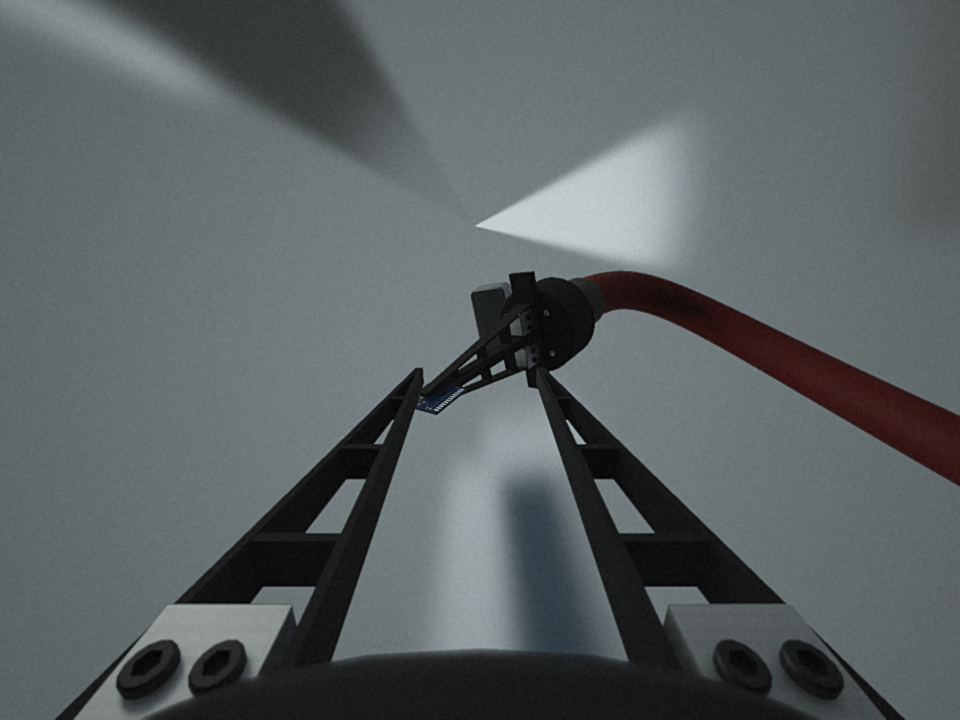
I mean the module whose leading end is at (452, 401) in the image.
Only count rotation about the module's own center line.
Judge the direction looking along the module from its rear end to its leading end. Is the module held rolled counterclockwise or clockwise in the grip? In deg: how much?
5 degrees clockwise
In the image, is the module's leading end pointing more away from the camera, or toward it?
Toward
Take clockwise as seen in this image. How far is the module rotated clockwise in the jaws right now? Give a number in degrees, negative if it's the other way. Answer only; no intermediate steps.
-5
